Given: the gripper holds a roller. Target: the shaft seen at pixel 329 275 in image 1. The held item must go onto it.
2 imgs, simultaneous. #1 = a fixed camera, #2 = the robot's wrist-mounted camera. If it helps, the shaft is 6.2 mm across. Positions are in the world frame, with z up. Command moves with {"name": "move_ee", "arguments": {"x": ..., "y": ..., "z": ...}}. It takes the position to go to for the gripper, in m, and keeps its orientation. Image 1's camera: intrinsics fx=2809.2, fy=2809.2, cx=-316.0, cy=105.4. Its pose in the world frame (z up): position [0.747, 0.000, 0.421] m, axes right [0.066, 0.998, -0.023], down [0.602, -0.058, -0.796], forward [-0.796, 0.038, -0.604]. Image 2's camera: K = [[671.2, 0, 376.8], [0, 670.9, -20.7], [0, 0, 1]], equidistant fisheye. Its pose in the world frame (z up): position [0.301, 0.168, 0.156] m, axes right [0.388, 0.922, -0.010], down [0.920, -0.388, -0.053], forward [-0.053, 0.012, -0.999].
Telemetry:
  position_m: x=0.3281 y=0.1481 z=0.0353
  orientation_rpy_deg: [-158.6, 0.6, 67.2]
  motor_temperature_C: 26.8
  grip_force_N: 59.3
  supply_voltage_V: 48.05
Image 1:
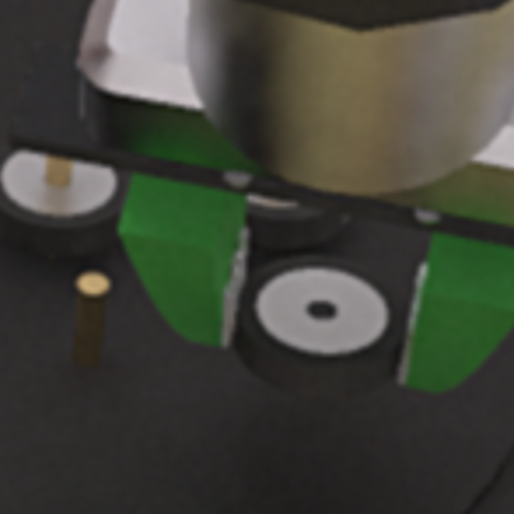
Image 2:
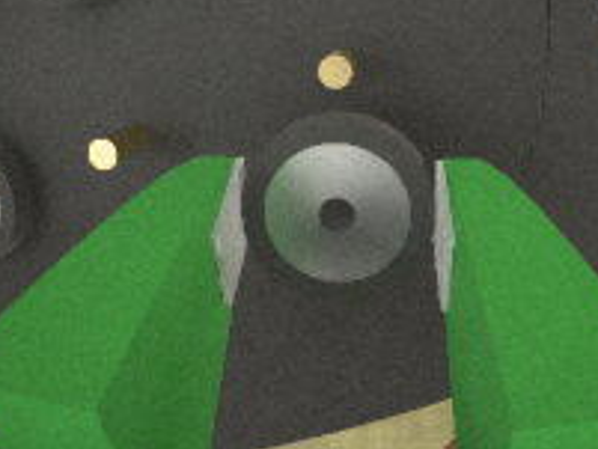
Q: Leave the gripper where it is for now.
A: {"name": "move_ee", "arguments": {"x": 0.3281, "y": 0.1481, "z": 0.0353}}
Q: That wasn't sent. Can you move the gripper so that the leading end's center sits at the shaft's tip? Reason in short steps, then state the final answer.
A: Now at x=0.3281 y=0.1481 z=0.0353
Move by x=-0.0227 y=0.0083 z=-0.0014
x: 0.3281 - 0.0227 = 0.3054
y: 0.1481 + 0.0083 = 0.1564
z: 0.0353 - 0.0014 = 0.0339
Answer: {"name": "move_ee", "arguments": {"x": 0.3054, "y": 0.1564, "z": 0.0339}}
